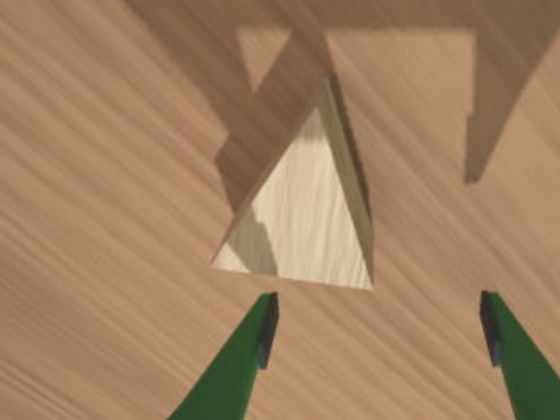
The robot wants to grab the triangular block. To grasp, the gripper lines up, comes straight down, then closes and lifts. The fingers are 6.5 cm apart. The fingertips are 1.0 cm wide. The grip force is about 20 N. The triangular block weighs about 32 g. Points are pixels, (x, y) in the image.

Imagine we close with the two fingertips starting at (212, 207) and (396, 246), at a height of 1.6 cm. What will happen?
It's held firmly, and lifts cleanly.
